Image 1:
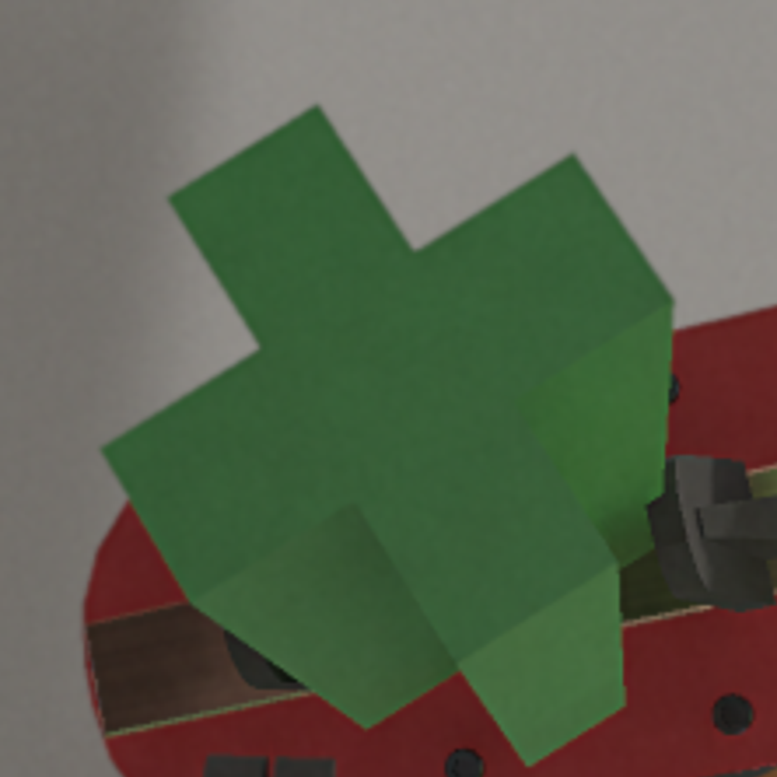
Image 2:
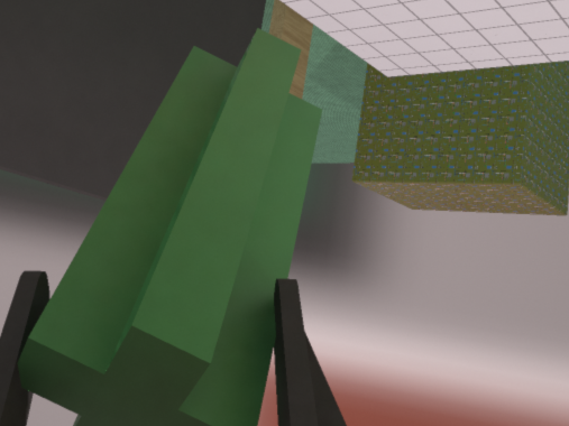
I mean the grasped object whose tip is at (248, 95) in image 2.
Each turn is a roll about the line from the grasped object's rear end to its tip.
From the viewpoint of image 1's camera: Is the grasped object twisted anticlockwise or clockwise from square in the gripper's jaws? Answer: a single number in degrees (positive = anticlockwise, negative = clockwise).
22

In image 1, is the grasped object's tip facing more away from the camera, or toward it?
toward

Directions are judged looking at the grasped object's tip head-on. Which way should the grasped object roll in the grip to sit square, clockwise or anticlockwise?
clockwise

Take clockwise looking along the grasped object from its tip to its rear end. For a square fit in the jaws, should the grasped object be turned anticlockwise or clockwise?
clockwise
